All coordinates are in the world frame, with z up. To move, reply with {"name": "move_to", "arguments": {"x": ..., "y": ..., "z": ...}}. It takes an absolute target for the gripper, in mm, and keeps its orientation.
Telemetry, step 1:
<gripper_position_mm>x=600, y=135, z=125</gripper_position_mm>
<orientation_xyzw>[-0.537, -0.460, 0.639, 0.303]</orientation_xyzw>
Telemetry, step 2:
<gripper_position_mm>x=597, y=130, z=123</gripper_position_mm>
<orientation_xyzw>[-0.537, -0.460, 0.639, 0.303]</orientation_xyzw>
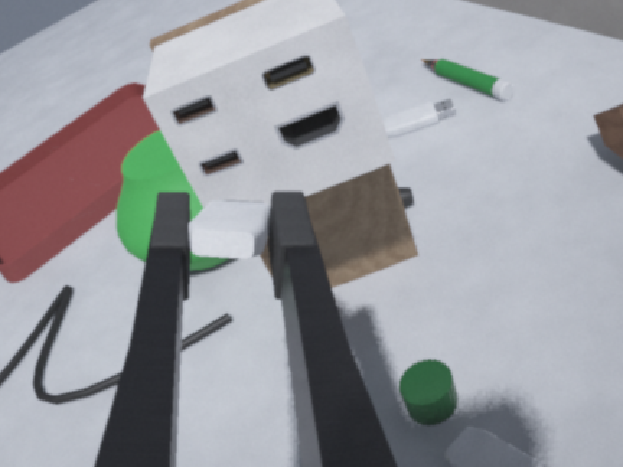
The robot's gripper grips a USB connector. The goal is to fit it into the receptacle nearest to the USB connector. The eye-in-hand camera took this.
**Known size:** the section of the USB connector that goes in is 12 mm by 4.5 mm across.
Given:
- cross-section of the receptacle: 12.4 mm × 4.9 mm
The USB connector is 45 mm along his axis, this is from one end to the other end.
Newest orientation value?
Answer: [-0.537, -0.460, 0.639, 0.303]

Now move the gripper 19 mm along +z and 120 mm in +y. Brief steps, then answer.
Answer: Now at x=597, y=130, z=123
Move by x=0, y=120, z=19
x: 597 + 0 = 597
y: 130 + 120 = 250
z: 123 + 19 = 142
So: {"name": "move_to", "arguments": {"x": 597, "y": 250, "z": 142}}

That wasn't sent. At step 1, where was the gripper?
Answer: x=600, y=135, z=125
